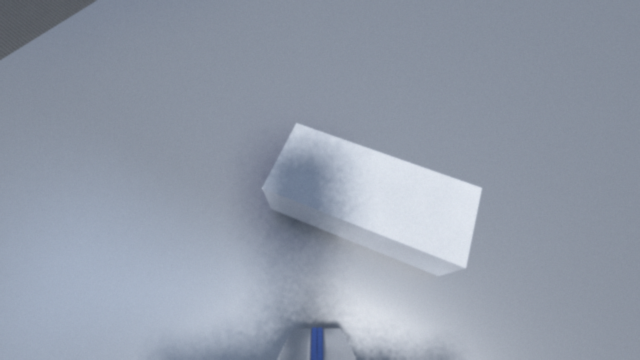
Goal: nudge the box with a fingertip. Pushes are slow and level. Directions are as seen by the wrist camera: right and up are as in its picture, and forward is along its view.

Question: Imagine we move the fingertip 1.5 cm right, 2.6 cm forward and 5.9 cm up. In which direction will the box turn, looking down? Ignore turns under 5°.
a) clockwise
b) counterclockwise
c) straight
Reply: a
